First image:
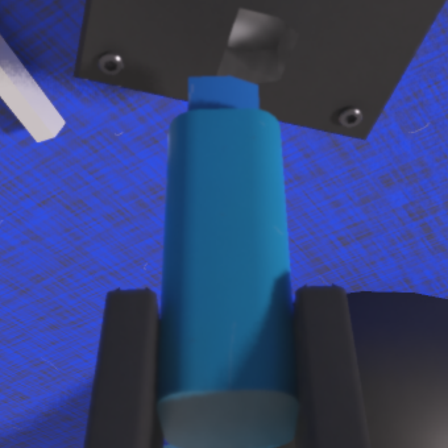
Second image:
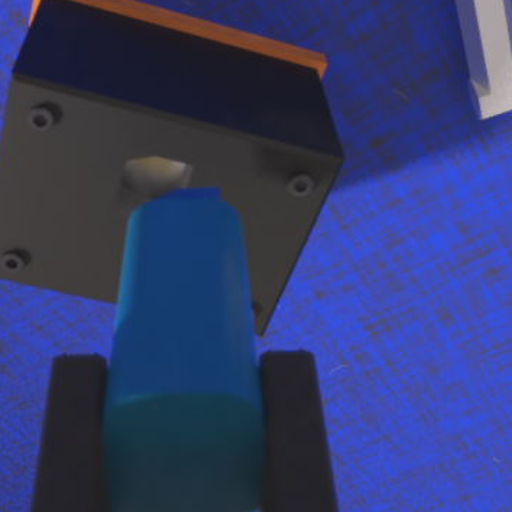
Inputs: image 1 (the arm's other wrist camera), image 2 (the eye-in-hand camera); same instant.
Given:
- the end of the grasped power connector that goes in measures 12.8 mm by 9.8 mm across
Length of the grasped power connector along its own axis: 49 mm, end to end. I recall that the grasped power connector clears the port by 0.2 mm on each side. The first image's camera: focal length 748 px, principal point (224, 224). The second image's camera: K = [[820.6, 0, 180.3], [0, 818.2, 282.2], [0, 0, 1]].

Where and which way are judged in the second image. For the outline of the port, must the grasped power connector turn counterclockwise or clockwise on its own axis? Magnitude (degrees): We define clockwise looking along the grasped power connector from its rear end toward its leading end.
Clockwise, 17°

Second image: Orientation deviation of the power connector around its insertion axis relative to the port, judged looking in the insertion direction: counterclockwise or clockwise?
counterclockwise

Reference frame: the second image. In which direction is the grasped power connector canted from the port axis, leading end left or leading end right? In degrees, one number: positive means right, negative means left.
0

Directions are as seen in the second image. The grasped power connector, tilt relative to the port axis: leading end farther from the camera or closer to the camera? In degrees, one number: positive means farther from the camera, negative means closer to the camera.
+6

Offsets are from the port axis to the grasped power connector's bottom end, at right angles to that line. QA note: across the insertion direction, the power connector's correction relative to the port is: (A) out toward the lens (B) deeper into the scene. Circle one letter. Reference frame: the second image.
B

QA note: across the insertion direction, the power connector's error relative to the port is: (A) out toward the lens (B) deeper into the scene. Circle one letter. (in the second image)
A
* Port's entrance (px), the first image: (258, 50)
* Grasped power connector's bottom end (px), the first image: (224, 106)
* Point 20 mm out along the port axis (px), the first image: (263, 136)
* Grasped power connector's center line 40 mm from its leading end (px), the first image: (227, 352)
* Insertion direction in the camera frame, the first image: [0.00, -0.76, 0.66]
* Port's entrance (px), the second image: (151, 193)
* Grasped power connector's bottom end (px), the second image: (185, 226)
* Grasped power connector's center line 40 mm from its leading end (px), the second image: (184, 407)
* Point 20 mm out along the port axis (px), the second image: (146, 268)
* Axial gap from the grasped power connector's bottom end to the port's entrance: 11.7 mm
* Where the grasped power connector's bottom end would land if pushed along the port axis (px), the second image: (185, 185)
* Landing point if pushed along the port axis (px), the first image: (224, 58)

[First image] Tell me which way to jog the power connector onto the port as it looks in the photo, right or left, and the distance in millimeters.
Right, 5.5 millimeters

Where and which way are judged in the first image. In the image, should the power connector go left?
No
